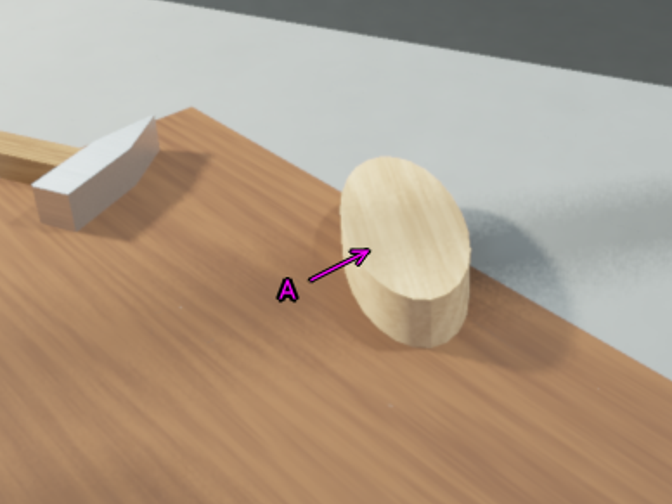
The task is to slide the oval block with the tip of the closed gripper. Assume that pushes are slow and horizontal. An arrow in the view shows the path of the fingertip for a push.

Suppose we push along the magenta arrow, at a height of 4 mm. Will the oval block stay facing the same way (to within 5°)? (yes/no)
no
